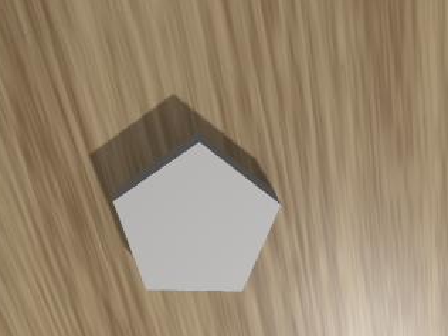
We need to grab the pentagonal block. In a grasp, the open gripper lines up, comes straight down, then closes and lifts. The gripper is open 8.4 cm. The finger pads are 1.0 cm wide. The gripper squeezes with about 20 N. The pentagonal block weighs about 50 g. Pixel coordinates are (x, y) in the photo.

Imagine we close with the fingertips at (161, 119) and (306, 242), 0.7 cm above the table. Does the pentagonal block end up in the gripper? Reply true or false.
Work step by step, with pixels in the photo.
Way in: clear.
The fingers overlap it by 1.1 cm from their tips.
Width at the pads: 4.9 cm
Once gripped, the pads press on it about 20° from head-on.
Weight: about 50 g
Center of mass: (195, 221), 2.3 cm horizontally from the middle of where it's gripped
The pads can hold that.
Answer: true
